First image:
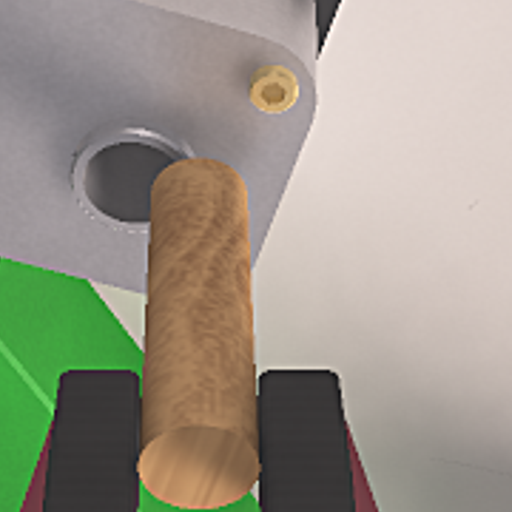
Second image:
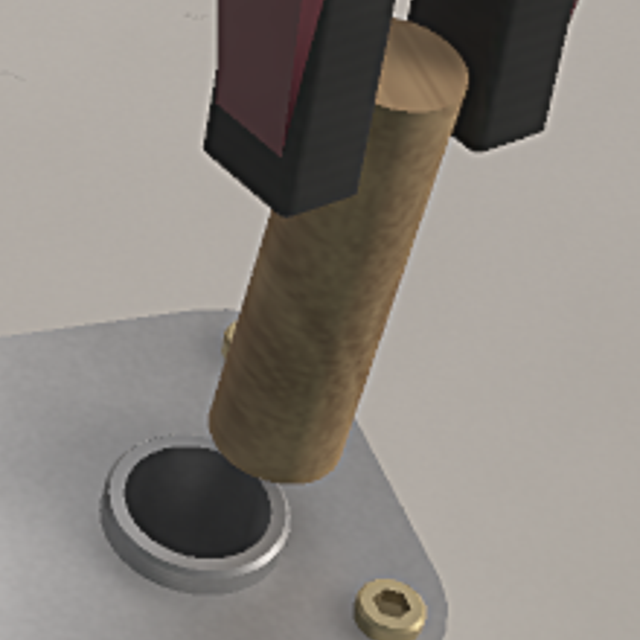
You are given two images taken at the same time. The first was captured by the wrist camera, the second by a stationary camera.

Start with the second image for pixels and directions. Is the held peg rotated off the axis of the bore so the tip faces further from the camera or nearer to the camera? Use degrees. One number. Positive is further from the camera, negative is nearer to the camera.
-2
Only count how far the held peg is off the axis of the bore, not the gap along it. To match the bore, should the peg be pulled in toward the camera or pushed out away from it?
Pulled in
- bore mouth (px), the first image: [133, 183]
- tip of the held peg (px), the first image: [199, 196]
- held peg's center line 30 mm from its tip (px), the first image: [199, 404]
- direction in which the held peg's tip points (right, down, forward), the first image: [0.00, -0.51, 0.86]
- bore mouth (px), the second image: [197, 501]
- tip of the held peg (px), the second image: [275, 433]
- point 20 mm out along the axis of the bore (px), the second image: [240, 314]
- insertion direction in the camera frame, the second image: [-0.09, 0.80, 0.59]
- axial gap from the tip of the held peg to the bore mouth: 3.0 mm
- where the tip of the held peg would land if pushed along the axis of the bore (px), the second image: [268, 460]
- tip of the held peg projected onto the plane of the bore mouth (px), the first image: [200, 179]
